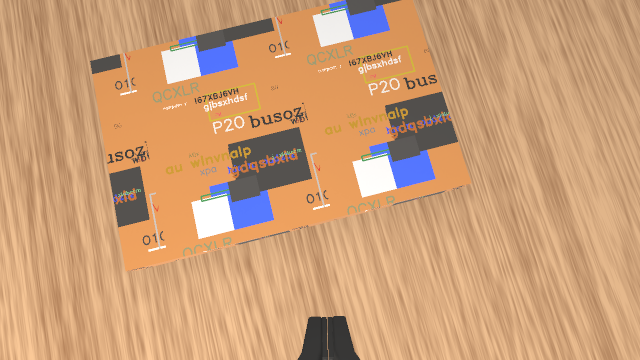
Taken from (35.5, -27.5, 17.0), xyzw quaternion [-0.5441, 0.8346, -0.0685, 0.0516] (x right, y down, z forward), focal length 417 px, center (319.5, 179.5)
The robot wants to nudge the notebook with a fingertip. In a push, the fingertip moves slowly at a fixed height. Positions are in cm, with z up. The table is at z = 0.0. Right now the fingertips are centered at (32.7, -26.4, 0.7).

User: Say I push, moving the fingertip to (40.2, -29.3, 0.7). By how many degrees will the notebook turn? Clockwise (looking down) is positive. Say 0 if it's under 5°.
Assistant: -16

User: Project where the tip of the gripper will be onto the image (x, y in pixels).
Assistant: (318, 128)
